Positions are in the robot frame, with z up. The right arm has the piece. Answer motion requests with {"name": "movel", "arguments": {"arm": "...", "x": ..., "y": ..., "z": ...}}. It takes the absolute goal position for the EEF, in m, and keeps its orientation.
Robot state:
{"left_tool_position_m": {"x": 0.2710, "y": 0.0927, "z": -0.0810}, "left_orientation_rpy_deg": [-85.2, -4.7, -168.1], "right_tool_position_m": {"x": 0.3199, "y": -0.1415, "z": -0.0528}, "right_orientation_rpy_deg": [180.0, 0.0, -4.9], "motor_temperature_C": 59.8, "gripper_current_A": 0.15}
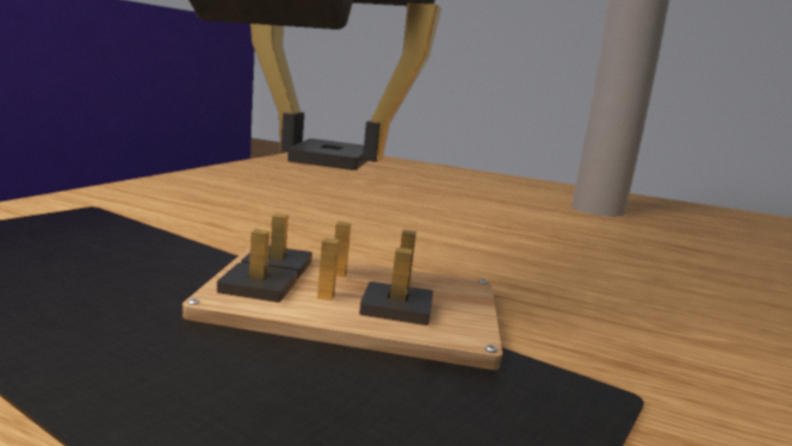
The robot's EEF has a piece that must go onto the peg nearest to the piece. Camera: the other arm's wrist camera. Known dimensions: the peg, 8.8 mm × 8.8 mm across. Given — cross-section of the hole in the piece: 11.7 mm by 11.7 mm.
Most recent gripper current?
0.15 A
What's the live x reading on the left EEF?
0.2710
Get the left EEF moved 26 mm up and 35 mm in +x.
{"name": "movel", "arguments": {"arm": "left", "x": 0.3060, "y": 0.0927, "z": -0.0550}}
